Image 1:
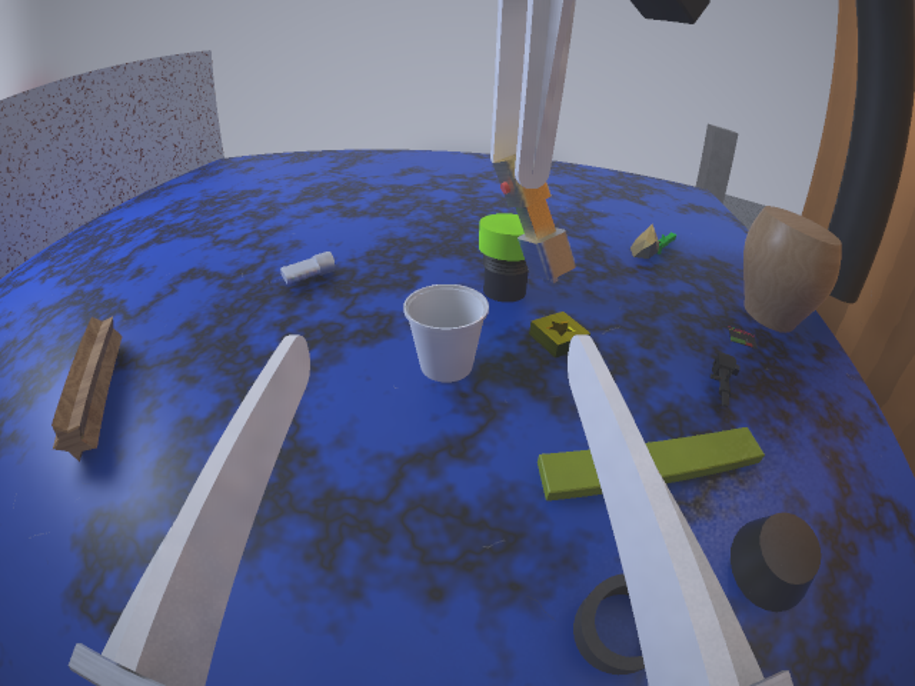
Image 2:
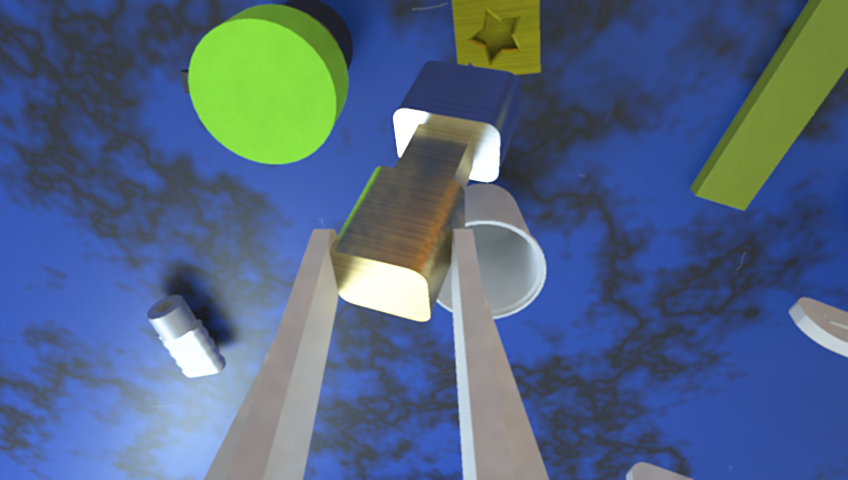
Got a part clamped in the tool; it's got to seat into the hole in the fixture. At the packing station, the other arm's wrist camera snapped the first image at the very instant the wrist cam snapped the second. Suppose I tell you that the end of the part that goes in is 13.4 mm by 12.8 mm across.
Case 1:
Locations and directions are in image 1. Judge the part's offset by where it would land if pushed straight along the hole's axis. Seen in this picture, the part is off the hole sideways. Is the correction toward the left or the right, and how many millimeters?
Toward the right, 8.3 mm
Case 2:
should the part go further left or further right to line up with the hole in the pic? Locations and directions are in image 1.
further right
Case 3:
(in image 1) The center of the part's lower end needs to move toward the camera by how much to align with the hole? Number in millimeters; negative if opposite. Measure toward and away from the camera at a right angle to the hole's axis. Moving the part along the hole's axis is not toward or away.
+2.2
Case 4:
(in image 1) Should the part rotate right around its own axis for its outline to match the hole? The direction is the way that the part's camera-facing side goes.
yes
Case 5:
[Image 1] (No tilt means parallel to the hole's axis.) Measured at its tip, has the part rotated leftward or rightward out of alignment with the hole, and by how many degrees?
Rightward, 24°
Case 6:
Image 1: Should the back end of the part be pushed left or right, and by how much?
Right, 24°
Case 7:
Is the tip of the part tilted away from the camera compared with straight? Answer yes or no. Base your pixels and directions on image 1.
no
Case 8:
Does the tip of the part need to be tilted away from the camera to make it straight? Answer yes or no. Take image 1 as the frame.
yes
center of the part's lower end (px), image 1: (555, 279)
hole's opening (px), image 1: (560, 327)
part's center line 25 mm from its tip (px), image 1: (542, 240)
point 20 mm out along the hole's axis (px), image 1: (565, 299)
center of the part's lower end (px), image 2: (476, 82)
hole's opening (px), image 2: (497, 36)
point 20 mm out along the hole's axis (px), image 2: (499, 53)
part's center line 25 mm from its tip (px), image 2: (451, 136)
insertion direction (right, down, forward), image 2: [0.07, -0.55, 0.83]
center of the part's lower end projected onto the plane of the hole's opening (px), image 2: (476, 52)
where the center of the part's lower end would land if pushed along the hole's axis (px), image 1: (548, 322)
